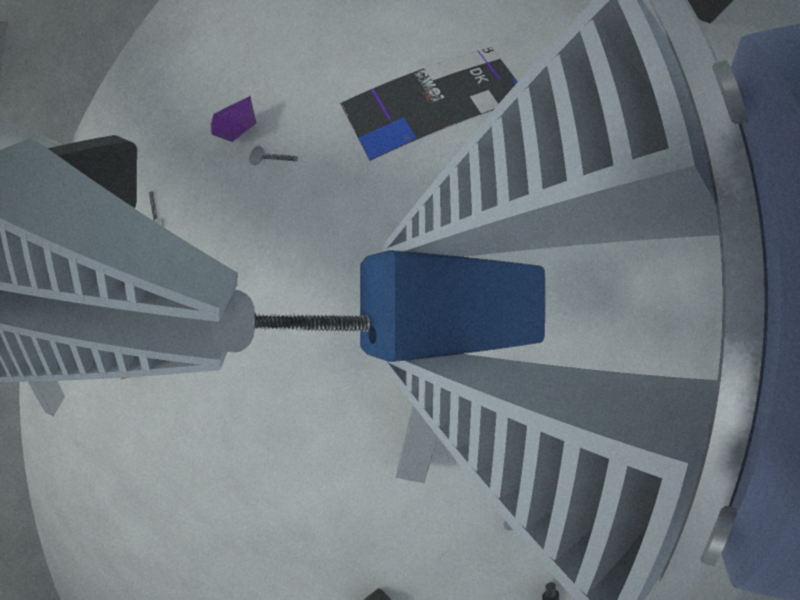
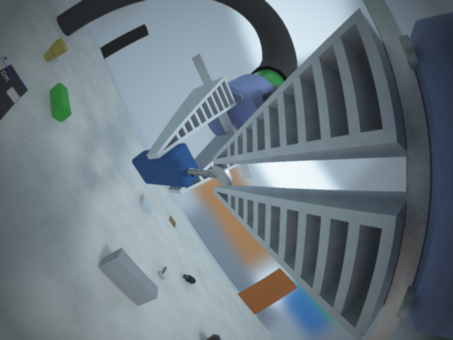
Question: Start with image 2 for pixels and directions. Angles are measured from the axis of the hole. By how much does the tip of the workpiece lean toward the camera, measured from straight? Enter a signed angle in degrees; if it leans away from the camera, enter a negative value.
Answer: -8°

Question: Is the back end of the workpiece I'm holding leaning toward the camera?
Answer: Yes.

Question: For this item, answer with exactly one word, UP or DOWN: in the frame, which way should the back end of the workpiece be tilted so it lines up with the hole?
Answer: UP

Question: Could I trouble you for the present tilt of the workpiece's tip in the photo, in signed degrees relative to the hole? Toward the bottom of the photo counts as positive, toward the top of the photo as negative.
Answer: -4°

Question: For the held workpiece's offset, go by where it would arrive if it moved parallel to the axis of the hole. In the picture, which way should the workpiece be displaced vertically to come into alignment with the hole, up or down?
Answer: Down

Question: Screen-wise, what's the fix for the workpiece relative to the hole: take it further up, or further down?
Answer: Take it further down on the screen.

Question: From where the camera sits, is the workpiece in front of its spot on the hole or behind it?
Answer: in front

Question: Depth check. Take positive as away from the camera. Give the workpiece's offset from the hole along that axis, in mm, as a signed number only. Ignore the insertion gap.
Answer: -2.6
